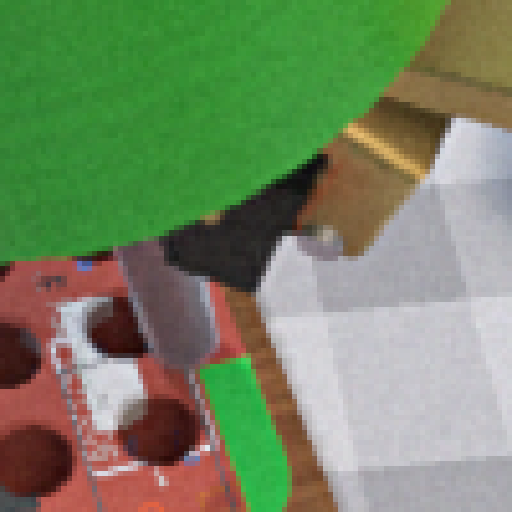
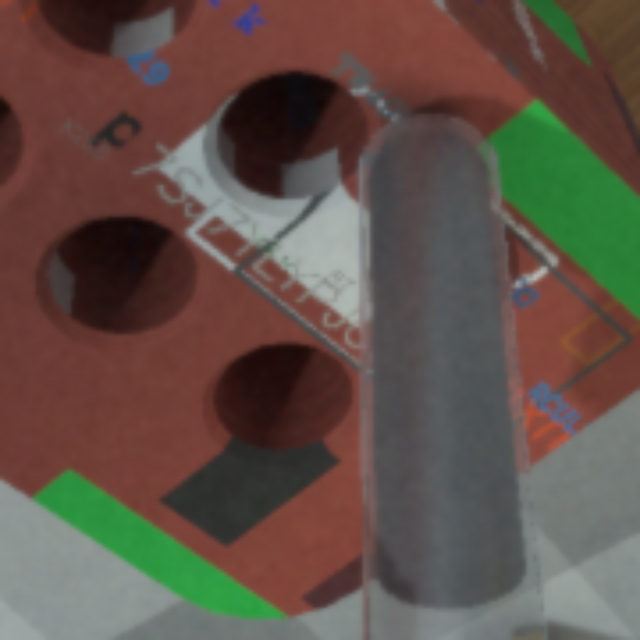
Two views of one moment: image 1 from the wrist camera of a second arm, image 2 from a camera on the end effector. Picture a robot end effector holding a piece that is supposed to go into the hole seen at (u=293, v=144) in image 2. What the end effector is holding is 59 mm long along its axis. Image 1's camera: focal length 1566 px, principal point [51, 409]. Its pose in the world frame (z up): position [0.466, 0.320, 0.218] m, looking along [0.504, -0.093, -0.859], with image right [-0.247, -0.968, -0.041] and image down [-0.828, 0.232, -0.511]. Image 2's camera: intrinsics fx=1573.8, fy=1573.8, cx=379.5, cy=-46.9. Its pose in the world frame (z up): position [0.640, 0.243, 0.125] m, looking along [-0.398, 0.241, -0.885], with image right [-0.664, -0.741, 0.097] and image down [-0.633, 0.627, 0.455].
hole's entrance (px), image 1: [124, 324]
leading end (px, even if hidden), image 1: [184, 341]
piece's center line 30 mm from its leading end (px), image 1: [154, 245]
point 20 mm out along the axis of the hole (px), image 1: [124, 241]
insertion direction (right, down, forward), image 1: [0.04, 0.51, 0.86]
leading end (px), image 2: [427, 157]
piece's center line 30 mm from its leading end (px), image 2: [448, 530]
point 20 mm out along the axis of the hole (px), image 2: [308, 322]
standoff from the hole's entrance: 2.3 mm
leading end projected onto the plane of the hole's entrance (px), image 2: [423, 140]
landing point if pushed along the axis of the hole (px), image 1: [184, 350]

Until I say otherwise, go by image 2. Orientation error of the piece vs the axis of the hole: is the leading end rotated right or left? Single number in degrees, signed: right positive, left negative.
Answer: 6

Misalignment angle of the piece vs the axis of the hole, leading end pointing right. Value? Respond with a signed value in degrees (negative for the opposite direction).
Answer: 6

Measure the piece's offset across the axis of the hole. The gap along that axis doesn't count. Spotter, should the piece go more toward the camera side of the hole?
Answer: Yes

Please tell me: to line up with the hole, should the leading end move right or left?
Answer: left

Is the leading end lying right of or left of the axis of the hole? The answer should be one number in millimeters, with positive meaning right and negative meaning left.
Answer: 9.7

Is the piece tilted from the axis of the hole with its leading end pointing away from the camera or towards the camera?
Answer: towards

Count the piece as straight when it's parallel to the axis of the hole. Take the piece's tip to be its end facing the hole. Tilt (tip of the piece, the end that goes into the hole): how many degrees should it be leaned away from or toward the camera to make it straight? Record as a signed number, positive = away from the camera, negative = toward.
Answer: 12°
